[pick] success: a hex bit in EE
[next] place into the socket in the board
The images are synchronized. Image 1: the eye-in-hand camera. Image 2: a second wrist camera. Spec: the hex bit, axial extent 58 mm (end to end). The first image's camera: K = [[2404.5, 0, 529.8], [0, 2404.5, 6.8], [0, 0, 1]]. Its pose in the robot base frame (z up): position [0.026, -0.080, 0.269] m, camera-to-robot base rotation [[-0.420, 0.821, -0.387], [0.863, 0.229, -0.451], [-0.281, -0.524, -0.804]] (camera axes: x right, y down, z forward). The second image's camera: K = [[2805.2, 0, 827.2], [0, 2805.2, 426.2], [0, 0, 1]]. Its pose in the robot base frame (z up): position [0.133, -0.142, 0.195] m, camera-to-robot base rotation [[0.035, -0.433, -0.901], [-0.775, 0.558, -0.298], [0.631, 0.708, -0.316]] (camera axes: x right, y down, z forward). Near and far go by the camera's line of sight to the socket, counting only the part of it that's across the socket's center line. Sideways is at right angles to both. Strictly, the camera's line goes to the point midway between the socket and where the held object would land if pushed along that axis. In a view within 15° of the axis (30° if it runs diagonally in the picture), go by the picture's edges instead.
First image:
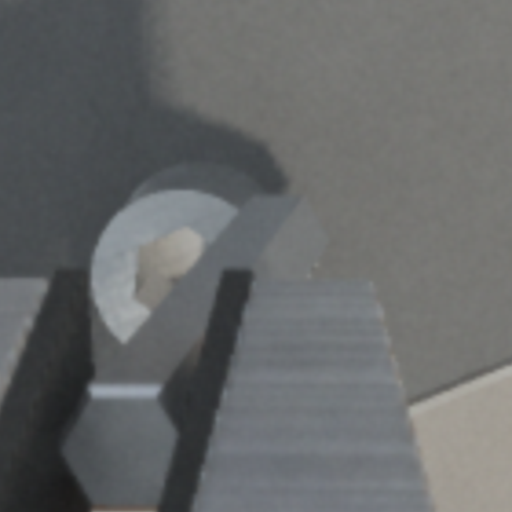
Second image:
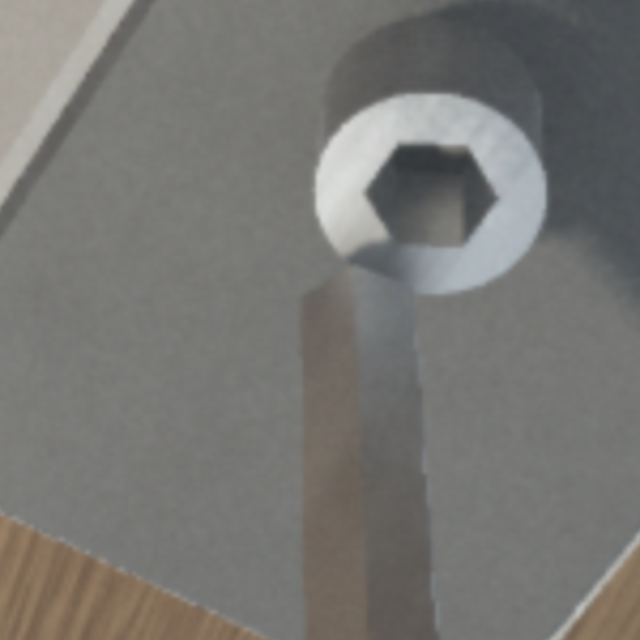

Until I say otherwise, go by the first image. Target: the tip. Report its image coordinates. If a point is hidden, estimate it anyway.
x=279, y=238

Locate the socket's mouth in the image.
x=182, y=278

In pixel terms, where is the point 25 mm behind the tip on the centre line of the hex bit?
x=226, y=310

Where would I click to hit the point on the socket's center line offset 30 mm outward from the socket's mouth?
x=111, y=395

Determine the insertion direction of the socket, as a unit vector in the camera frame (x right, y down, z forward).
[0.01, -0.14, 0.99]

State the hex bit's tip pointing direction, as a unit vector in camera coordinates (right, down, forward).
[0.04, -0.10, 0.99]

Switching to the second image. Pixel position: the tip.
x=360, y=314

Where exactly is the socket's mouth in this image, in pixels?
x=431, y=195

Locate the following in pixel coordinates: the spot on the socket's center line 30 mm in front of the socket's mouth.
x=427, y=473

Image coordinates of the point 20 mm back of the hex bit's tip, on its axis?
x=367, y=506

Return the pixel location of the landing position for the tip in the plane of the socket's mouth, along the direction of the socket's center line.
x=360, y=299

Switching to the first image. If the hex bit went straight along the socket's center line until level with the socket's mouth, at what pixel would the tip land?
x=282, y=232

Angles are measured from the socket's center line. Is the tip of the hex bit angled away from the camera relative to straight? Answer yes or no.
yes

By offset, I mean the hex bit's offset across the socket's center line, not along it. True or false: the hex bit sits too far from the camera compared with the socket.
False

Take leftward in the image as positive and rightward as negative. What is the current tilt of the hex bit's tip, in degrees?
-3°

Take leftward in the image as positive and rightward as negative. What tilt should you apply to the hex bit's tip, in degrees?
3°

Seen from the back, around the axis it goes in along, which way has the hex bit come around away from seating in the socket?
Clockwise

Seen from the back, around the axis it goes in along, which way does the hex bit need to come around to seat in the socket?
Counterclockwise

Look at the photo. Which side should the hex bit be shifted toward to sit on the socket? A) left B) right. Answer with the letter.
A

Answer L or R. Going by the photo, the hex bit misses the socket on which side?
R
